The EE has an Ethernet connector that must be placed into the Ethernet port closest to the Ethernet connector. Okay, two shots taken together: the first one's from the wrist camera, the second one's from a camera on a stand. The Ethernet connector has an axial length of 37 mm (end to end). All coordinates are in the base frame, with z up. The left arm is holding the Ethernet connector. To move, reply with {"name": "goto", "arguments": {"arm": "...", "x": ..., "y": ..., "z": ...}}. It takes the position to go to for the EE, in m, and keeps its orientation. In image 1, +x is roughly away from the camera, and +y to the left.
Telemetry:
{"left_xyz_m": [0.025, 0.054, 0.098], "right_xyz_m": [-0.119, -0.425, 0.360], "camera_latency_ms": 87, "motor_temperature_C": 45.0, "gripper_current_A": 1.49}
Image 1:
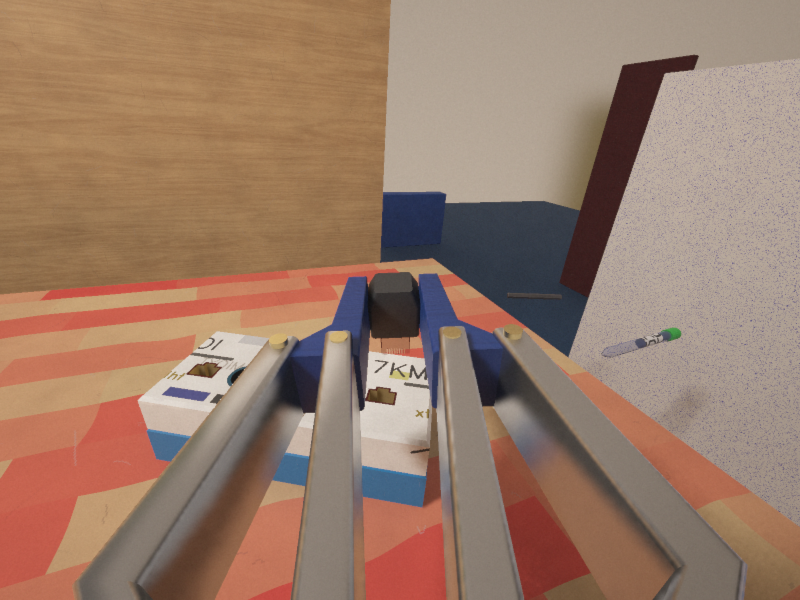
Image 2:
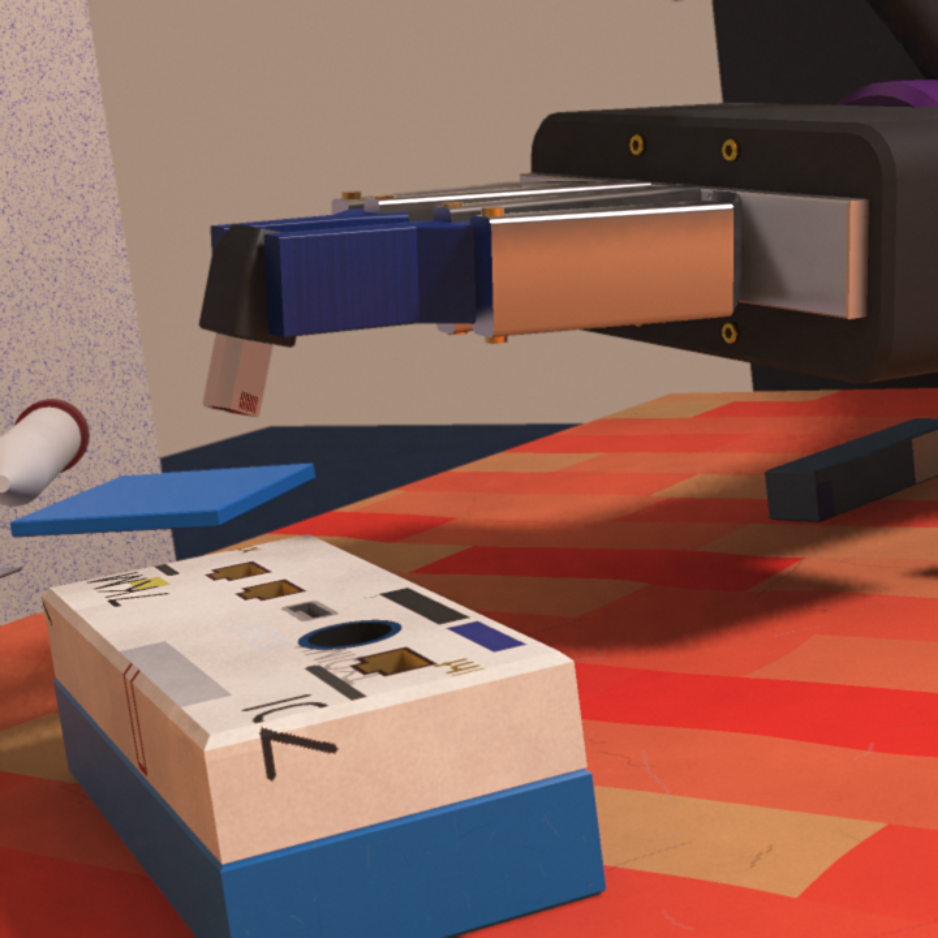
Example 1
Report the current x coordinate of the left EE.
0.025 m
